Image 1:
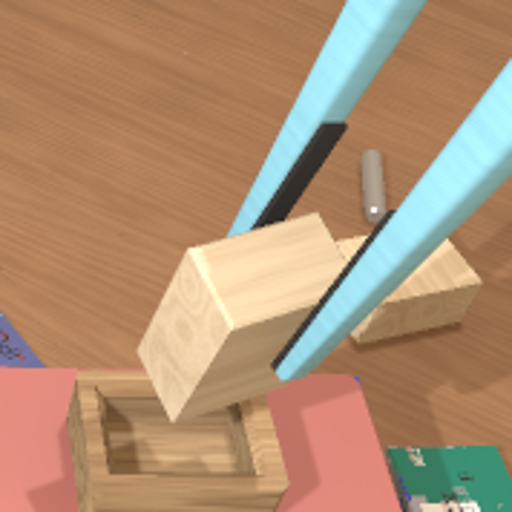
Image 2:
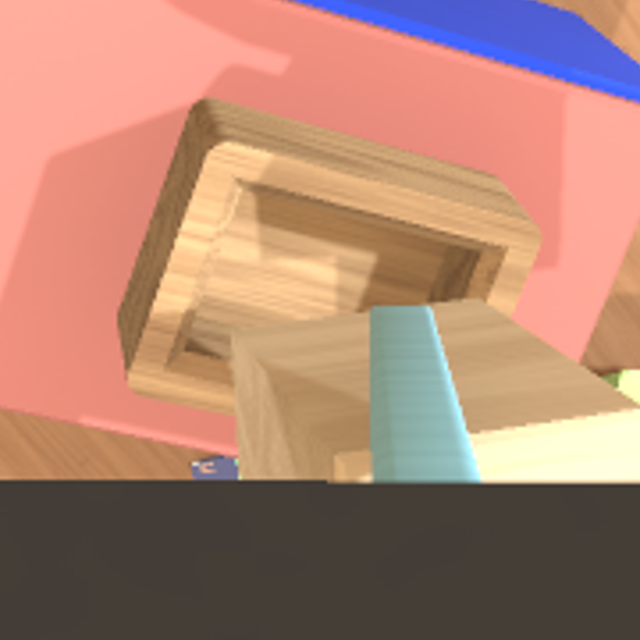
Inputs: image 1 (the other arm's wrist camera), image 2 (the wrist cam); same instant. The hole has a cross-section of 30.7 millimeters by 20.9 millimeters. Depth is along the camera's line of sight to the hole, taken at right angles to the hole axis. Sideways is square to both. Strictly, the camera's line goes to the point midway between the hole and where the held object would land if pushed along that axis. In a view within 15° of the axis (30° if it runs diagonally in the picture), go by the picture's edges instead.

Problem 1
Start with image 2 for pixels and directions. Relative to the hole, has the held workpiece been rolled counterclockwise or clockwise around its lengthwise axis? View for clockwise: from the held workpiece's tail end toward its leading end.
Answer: counterclockwise

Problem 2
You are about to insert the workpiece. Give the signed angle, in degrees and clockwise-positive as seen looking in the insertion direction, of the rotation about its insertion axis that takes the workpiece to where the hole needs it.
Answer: +20°

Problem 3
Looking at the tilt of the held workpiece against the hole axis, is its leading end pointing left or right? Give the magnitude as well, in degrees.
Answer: 9 deg left

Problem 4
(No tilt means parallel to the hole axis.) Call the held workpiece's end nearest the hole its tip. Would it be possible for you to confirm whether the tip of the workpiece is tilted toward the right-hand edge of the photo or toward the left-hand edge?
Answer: It is tilted toward the left-hand edge.

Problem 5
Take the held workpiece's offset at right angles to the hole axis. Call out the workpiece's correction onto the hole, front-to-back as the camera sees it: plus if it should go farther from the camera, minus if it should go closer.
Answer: +1 mm

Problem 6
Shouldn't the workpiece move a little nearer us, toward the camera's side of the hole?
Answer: No

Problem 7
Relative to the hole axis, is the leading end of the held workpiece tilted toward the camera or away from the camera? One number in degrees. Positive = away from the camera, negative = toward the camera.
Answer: 11

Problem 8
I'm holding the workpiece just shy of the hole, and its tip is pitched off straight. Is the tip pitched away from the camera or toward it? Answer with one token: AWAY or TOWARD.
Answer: AWAY

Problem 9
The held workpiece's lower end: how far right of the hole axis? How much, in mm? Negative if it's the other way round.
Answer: -2

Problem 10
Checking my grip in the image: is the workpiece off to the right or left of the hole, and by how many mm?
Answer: Left, 2 mm

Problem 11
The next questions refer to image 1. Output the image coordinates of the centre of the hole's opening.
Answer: (180, 428)

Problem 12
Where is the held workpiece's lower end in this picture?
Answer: (211, 369)

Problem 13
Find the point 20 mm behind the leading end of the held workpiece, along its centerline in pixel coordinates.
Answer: (243, 320)

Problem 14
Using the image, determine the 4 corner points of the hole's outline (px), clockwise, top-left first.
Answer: (104, 390), (240, 392), (259, 468), (117, 467)

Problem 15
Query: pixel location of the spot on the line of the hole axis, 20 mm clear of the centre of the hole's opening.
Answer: (203, 367)

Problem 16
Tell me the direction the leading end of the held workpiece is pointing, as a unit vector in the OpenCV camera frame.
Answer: [-0.16, 0.40, 0.90]

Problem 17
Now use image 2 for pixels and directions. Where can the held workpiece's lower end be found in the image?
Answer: (359, 391)

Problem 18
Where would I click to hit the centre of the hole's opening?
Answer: (337, 308)

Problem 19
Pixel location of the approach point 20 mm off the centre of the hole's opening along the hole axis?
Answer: (380, 399)

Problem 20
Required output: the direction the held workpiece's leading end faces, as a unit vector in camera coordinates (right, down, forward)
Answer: [-0.25, -0.03, 0.97]

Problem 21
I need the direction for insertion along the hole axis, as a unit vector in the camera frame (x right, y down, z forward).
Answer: [-0.19, -0.26, 0.95]

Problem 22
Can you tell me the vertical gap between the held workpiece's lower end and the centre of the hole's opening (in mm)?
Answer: 19

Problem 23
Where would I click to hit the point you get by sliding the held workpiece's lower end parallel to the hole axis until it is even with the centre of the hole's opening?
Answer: (321, 305)

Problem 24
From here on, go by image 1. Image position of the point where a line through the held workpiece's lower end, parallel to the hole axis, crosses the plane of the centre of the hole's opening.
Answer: (190, 428)
